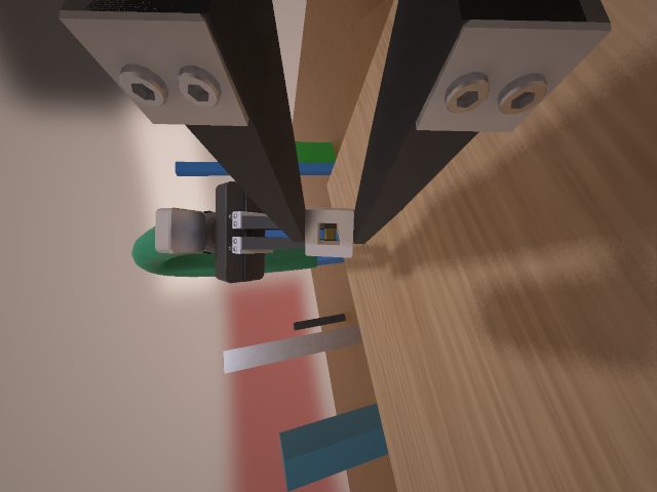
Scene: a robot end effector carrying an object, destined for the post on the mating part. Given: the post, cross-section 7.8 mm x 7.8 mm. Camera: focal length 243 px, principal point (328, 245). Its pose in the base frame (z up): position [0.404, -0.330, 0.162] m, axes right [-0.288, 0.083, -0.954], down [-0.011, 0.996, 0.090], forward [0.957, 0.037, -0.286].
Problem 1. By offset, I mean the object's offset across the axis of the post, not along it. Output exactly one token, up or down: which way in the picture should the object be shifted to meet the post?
down
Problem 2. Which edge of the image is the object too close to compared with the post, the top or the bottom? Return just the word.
top
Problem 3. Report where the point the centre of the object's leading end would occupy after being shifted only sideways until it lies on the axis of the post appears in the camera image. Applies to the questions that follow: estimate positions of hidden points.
(330, 233)
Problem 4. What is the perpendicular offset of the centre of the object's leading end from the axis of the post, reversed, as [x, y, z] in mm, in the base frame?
[0.1, 1.8, 0.3]
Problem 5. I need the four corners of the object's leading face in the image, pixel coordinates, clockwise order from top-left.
(307, 207), (354, 208), (352, 253), (307, 251)
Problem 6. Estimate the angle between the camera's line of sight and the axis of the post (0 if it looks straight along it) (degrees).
1 degree
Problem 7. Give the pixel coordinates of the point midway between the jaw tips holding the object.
(329, 229)
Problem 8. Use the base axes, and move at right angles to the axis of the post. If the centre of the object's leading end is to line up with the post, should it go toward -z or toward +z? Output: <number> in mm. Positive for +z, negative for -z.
0.3
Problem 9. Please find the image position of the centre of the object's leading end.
(330, 230)
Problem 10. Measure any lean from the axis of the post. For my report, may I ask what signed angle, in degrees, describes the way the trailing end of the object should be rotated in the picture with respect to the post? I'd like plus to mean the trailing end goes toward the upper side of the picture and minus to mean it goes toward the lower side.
+16°
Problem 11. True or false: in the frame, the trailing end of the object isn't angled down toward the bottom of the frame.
False
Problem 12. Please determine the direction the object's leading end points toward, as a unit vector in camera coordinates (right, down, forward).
[0.11, -0.32, 0.94]
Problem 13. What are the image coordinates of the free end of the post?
(329, 234)
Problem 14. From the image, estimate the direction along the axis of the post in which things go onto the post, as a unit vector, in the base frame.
[0.96, 0.00, -0.29]
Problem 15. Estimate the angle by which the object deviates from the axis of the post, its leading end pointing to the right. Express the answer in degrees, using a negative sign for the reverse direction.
6
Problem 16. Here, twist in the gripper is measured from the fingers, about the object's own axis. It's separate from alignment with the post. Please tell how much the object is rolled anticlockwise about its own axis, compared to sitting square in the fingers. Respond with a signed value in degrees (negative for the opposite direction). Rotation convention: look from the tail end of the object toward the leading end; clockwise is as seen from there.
1
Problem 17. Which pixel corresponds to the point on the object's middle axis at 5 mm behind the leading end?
(329, 232)
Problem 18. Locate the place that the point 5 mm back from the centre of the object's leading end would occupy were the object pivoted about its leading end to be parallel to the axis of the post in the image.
(330, 230)
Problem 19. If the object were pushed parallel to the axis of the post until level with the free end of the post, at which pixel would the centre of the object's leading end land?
(330, 231)
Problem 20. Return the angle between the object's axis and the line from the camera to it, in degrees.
16 degrees
